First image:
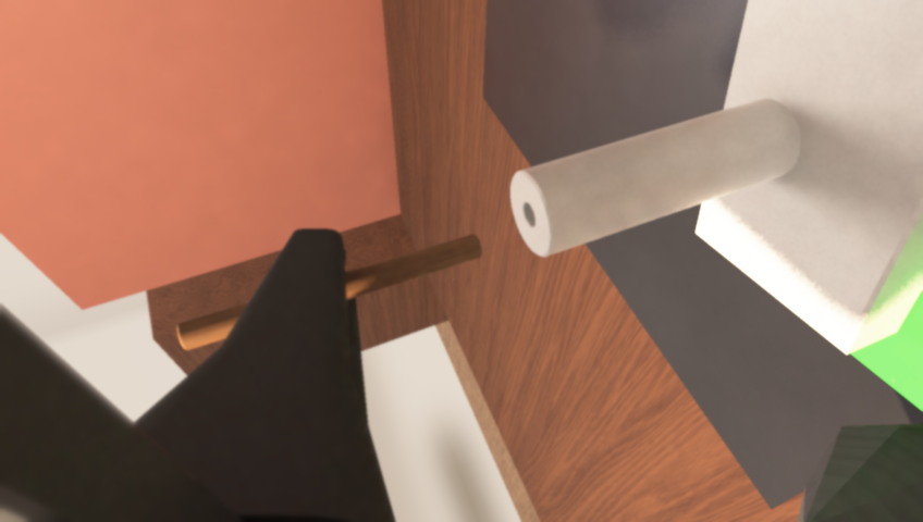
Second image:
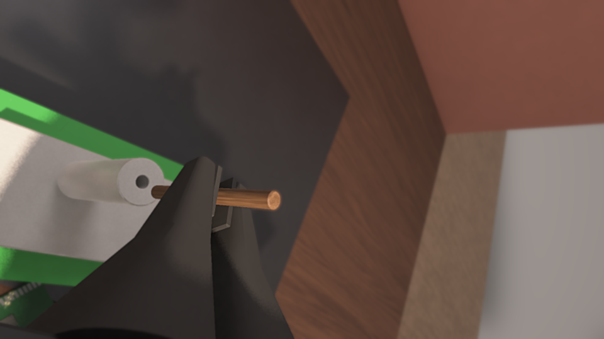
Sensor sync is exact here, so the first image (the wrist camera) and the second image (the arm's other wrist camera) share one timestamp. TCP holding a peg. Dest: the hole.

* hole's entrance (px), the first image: (529, 214)
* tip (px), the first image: (477, 245)
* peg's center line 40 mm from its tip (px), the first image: (229, 322)
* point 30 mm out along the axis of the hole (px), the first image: (362, 268)
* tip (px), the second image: (157, 192)
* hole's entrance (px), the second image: (142, 182)
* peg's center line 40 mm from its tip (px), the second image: (252, 198)
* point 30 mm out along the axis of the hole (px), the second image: (199, 183)
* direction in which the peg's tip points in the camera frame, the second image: [-0.79, -0.01, 0.61]
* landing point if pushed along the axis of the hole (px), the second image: (138, 190)
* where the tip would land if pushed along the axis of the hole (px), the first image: (537, 225)
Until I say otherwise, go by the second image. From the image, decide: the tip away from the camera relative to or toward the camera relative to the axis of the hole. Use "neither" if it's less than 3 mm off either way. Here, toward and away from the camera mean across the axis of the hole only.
neither
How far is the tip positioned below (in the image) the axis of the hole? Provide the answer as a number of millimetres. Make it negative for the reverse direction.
2.9
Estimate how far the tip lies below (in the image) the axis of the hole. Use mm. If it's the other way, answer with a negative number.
2.9
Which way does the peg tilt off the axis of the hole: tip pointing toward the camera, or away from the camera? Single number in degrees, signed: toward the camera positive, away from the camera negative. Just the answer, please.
1
